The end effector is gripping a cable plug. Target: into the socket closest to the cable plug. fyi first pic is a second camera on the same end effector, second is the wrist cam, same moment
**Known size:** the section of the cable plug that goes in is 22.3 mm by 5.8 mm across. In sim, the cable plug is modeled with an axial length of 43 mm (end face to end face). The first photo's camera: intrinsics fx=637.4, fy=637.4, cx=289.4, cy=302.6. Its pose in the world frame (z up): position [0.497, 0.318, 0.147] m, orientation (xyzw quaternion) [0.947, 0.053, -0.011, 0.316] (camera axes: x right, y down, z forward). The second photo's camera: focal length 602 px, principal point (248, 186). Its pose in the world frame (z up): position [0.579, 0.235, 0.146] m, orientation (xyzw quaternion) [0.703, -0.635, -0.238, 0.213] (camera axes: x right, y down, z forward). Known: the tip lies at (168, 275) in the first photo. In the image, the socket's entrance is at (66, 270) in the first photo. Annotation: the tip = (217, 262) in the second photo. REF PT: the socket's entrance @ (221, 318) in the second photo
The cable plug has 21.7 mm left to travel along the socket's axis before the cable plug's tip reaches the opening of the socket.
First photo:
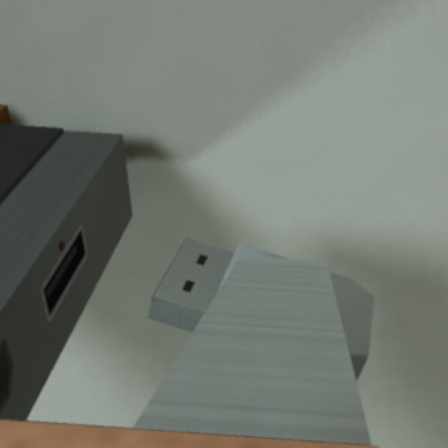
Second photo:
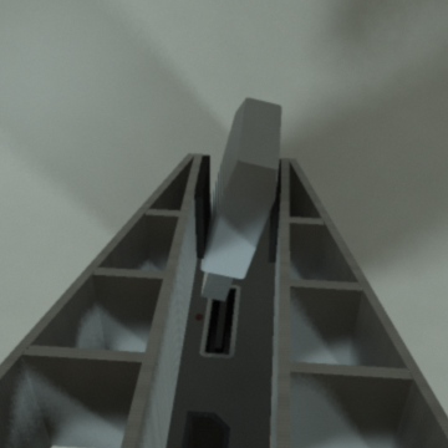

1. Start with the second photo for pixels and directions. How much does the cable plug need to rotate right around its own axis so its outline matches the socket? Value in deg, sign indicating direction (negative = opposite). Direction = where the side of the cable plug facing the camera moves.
-0.4
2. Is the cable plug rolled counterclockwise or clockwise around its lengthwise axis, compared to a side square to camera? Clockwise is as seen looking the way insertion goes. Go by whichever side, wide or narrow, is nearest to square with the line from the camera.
counterclockwise
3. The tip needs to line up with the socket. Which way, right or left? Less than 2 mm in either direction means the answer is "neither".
neither
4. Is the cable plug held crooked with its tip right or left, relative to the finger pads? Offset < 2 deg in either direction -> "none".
left
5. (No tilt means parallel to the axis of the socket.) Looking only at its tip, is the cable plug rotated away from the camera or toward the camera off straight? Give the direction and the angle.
Away from the camera, 7.6°
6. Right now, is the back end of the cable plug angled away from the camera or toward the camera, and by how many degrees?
Toward the camera, 7.6 degrees
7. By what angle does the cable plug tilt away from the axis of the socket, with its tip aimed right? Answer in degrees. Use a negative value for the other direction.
-11.8
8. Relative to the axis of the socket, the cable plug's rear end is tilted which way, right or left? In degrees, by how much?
11.8 deg right
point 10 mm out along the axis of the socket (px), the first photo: (113, 273)
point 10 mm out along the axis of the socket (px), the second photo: (221, 293)
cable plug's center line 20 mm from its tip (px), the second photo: (235, 208)
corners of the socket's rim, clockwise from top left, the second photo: (214, 286), (236, 288), (229, 354), (204, 353)
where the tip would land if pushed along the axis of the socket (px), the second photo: (218, 320)
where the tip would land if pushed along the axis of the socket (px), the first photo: (64, 268)
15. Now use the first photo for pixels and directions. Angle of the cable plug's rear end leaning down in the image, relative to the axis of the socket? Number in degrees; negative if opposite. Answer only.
+13.8
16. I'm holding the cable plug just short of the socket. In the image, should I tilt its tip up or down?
Down
